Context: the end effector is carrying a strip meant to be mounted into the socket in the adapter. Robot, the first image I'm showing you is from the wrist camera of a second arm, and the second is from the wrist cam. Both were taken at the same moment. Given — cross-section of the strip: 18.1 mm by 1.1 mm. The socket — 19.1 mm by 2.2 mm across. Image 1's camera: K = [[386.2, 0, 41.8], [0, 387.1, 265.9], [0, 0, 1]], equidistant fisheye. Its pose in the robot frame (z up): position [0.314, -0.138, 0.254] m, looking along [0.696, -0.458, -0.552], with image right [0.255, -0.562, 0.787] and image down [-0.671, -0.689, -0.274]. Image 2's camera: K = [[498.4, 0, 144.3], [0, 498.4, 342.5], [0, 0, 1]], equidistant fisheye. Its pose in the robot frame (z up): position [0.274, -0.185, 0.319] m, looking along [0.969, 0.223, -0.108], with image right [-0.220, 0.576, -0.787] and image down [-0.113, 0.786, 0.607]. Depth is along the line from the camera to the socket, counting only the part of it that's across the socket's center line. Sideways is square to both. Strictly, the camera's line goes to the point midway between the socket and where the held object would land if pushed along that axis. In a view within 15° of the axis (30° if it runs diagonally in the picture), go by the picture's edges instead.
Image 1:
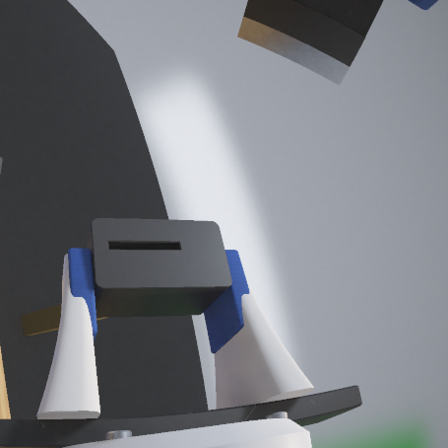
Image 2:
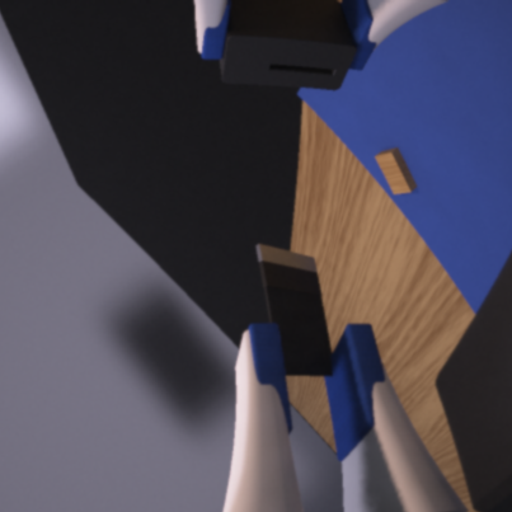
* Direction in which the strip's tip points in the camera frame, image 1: [0.08, 0.40, 0.91]
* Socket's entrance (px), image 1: (145, 245)

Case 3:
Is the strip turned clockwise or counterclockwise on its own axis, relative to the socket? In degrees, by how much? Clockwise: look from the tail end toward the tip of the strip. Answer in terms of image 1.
Clockwise, 30°

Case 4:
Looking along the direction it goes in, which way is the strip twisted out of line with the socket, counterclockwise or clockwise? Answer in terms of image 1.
It's twisted 30° clockwise out of line.
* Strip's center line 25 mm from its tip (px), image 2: (305, 356)
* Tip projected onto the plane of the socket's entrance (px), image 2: (261, 68)
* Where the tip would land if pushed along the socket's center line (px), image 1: (188, 243)

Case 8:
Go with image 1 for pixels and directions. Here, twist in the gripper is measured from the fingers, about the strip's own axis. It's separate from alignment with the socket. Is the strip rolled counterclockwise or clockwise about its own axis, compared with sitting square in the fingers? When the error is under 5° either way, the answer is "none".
Clockwise
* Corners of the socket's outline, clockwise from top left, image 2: (271, 64), (335, 70), (333, 75), (269, 69)

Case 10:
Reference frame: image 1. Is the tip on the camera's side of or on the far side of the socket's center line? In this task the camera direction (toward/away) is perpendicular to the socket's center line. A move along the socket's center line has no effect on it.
Far side

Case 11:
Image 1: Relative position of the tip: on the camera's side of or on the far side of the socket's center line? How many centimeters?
Far side, 0.7 cm
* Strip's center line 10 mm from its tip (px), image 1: (311, 7)
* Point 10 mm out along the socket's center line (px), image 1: (154, 223)
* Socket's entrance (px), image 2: (302, 69)
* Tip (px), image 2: (286, 251)

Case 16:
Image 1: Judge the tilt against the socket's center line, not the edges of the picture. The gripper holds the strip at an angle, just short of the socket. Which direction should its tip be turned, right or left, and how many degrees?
Left, 2 degrees

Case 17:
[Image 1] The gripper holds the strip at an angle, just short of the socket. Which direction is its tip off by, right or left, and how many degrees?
Right, 2 degrees
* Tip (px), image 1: (289, 58)
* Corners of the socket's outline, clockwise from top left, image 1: (108, 241), (179, 242), (180, 249), (109, 248)

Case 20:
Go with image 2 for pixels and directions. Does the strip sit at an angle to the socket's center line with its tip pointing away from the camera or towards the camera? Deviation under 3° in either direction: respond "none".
none
